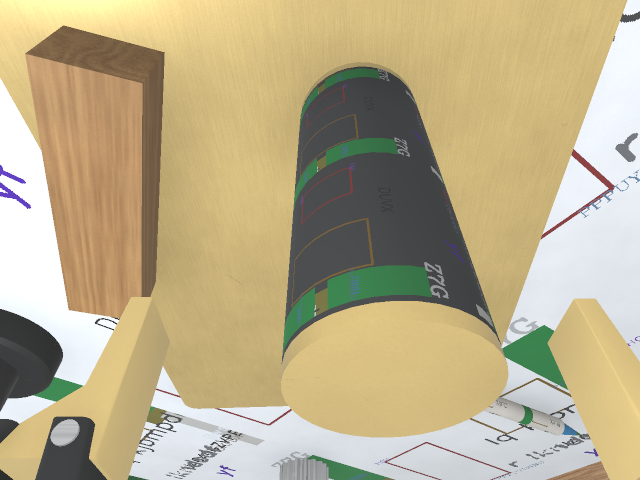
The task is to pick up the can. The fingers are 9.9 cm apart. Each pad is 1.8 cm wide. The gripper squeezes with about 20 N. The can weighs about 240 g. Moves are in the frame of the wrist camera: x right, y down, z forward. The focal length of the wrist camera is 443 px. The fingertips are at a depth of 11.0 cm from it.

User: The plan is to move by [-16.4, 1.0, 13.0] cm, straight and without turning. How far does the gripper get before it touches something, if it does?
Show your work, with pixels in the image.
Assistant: Path of the gripper's tip: [360, 321] to [35, 295]
Height above the table: 12.0 cm to 3.1 cm
After 2.1 cm, a finger hits the can at [479, 308].
Answer: About 2.1 cm
